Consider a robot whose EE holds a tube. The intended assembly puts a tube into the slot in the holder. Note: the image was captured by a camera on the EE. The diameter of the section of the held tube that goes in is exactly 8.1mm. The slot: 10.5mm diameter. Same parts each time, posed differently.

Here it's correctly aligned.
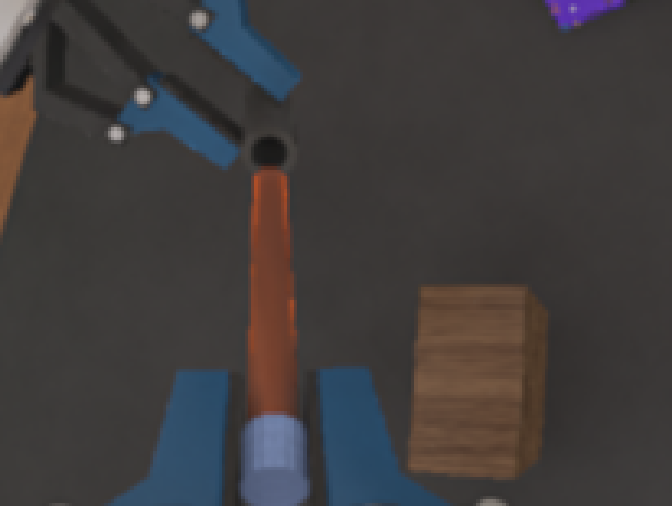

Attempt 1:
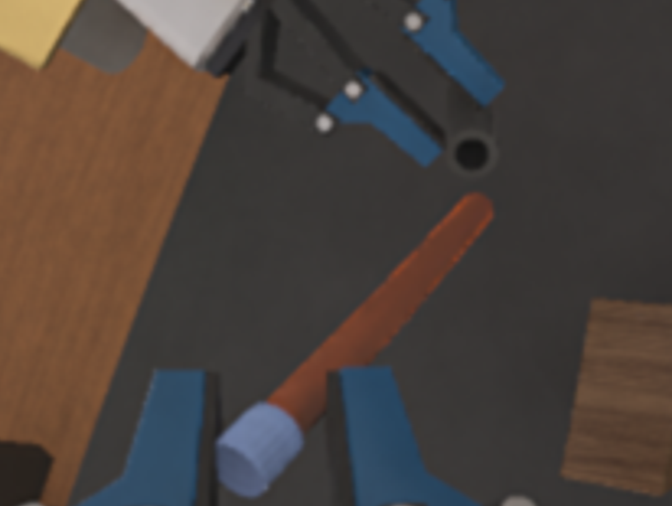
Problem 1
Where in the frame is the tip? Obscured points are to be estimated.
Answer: (478, 207)

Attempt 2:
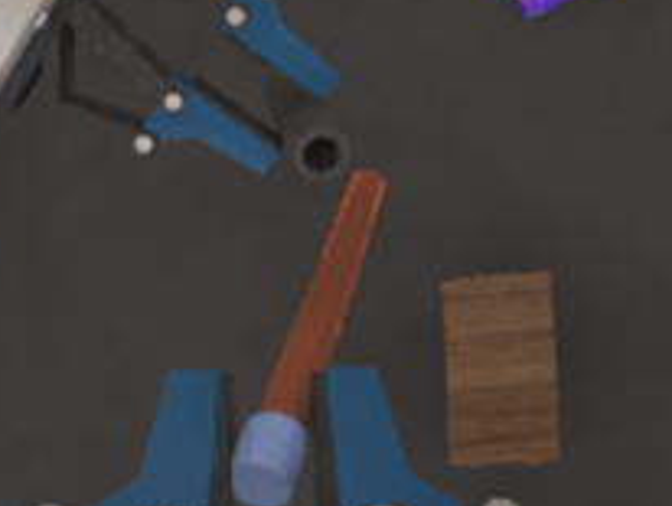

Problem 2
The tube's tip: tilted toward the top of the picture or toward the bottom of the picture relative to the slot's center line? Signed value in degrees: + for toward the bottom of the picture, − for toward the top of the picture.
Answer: -1

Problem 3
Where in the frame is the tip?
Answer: (368, 182)

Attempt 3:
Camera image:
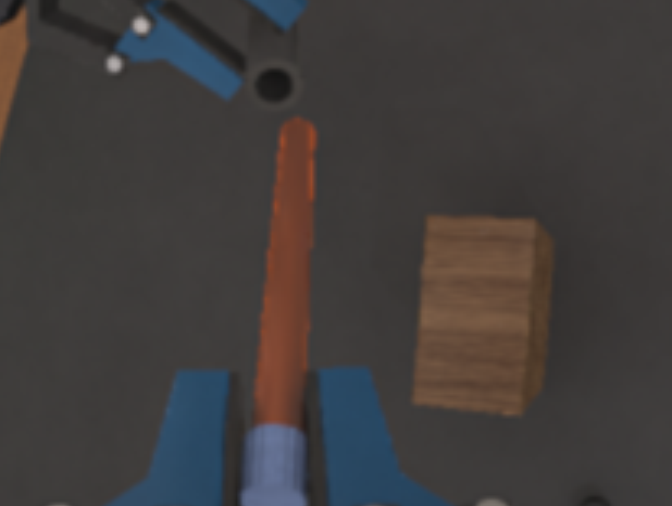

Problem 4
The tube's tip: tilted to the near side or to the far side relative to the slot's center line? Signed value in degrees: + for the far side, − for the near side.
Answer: -2

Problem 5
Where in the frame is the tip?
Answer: (298, 130)

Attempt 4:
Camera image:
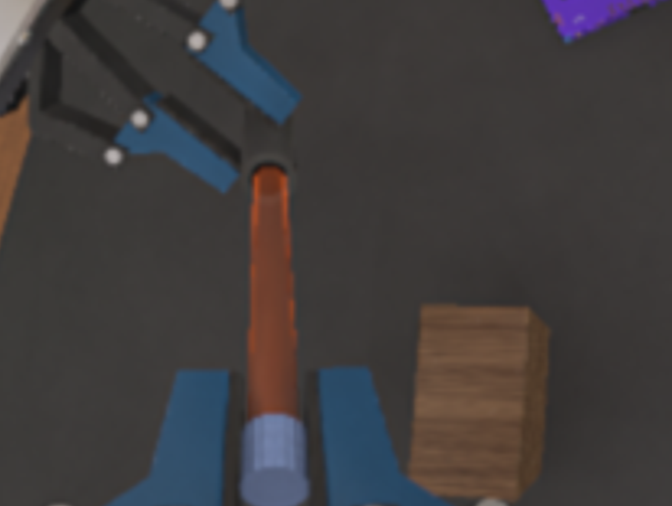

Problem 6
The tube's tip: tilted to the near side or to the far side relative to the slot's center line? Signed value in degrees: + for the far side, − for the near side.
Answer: 0

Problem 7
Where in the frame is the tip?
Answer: (269, 180)

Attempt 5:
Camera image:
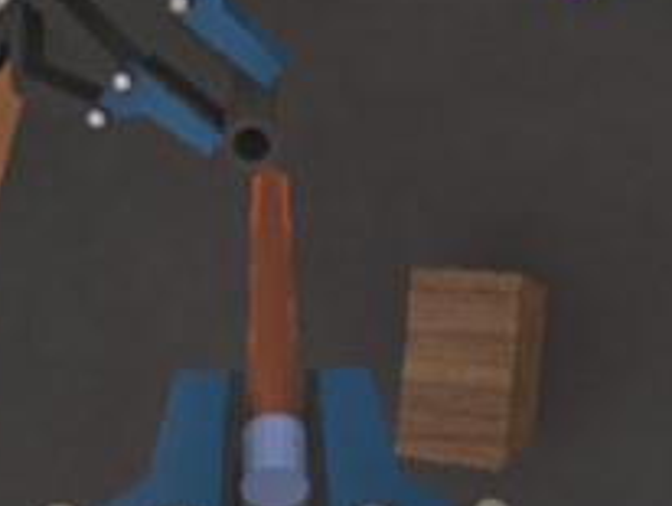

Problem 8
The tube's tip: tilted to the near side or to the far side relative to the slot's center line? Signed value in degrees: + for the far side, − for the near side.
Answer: 5

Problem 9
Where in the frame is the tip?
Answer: (269, 180)

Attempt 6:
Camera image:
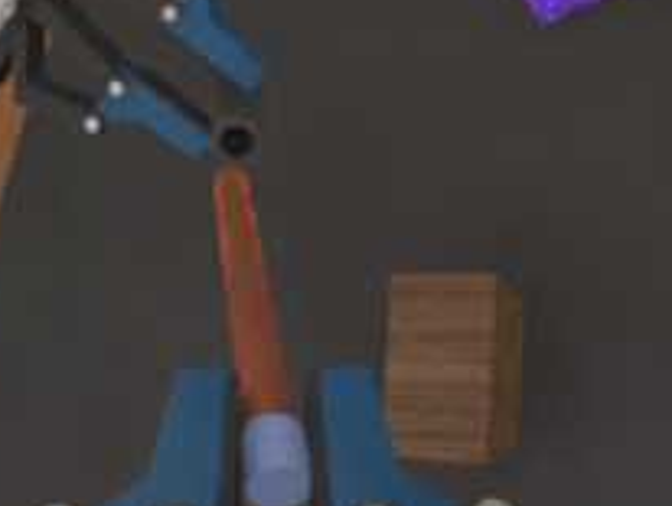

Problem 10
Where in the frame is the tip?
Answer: (230, 180)

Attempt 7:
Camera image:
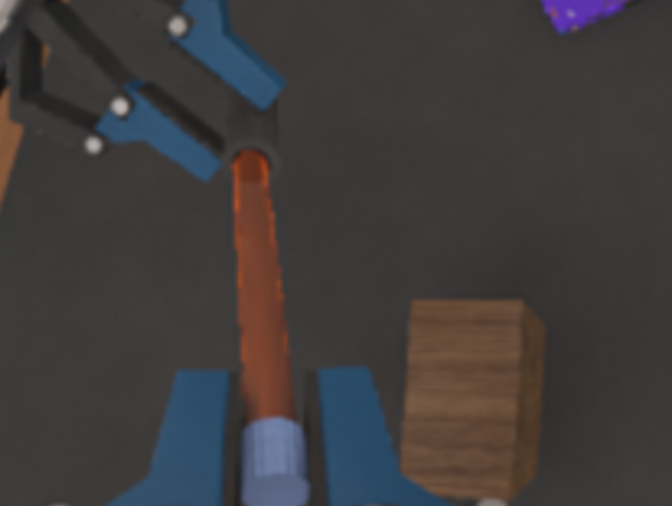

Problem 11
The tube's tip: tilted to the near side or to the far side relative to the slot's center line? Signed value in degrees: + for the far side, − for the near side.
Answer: -4

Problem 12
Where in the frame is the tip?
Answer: (249, 163)
